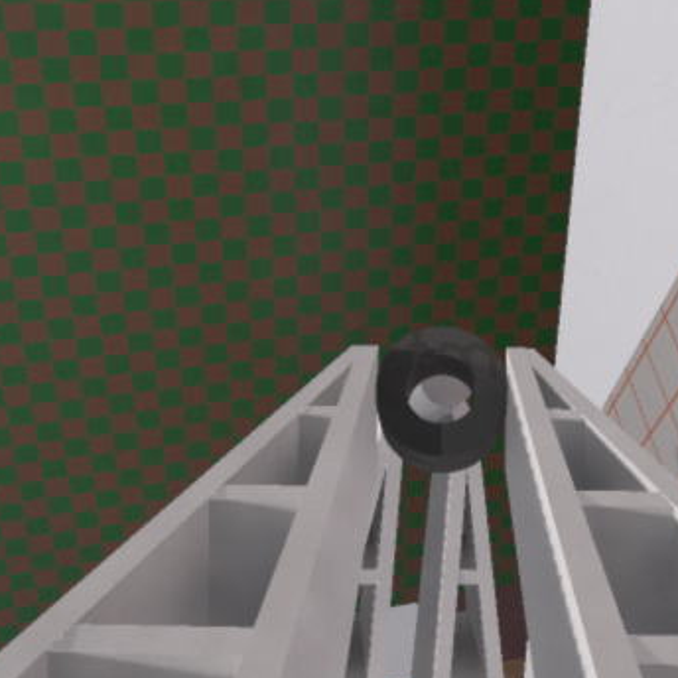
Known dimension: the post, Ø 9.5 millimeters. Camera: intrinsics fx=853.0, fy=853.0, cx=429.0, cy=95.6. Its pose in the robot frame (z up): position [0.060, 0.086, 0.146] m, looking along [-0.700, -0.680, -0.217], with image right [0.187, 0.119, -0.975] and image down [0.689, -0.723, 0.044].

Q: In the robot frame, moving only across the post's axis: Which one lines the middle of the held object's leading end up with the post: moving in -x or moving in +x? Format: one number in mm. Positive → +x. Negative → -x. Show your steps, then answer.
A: Move right ≈ 3.6 mm, along [0.14, -0.04, -0.99]
Move down in the image ≈ -7.0 mm, along [0.94, -0.32, 0.14]
x: 3.6 × 0.14 + -7.0 × 0.94 = -6.1 mm
Answer: -6.1
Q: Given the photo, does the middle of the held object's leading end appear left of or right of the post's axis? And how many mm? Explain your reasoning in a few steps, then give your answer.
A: Leading end at (442, 408), post at (447, 377)
Gap along the axis ≈ 14.5 mm
Pushed straight on, it lands at (426, 420)
Its miss has a component of 21.1 px left
Scale that way ≈ 5.86 px/mm
Offset = 21.1 / 5.86 = 3.6 mm
Answer: left, 3.6 mm
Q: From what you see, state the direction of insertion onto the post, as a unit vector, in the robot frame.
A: [-0.32, -0.95, 0.00]
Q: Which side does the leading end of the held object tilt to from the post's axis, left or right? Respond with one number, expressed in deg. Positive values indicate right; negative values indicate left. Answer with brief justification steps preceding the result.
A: Leading end at (442, 408)
10 mm back along its center line: (441, 379)
If it were straight, that would be at (455, 397)
The difference has a component of 13.1 px left
At about 6.95 px/mm, that's 13.1 / 6.95 = 1.9 mm
Its rear end leans asin(1.9 / 10) = 11° that way, so its leading end points right
Answer: +11
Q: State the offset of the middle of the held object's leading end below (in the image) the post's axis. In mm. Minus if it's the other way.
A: +7.0
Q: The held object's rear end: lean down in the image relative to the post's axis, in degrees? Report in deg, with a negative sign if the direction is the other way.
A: -14
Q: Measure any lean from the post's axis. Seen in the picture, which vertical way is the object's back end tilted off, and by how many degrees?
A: Up, 14°
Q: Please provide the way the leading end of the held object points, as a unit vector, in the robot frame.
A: [-0.05, -0.99, -0.16]
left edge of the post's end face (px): (419, 376)
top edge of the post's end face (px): (446, 349)
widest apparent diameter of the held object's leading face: 127 px
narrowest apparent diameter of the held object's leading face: 125 px
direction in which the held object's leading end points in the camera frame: [0.03, 0.67, 0.74]
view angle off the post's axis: 15 degrees
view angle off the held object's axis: 22 degrees
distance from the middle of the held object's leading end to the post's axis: 7.9 mm
